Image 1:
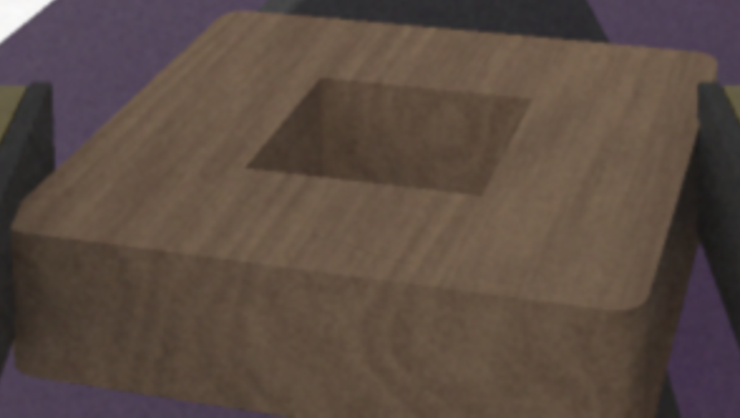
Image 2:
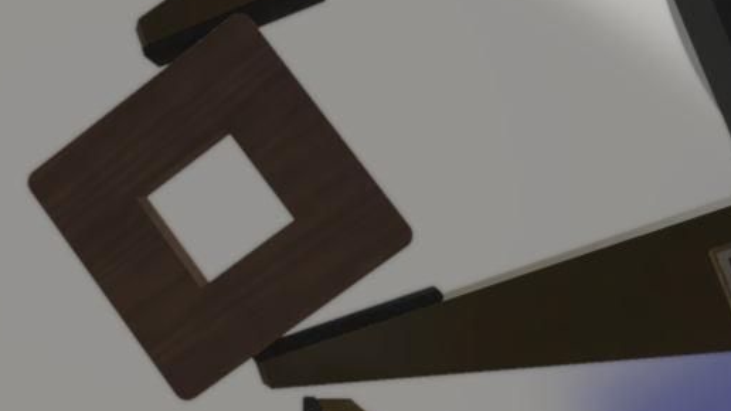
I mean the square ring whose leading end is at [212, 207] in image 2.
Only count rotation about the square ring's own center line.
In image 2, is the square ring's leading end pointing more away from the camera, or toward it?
Toward
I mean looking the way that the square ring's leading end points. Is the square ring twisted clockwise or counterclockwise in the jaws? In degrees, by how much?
Clockwise, 17°
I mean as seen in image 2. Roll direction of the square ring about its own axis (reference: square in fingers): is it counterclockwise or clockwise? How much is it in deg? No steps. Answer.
Counterclockwise, 17°
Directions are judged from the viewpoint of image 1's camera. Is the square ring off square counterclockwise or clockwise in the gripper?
Clockwise
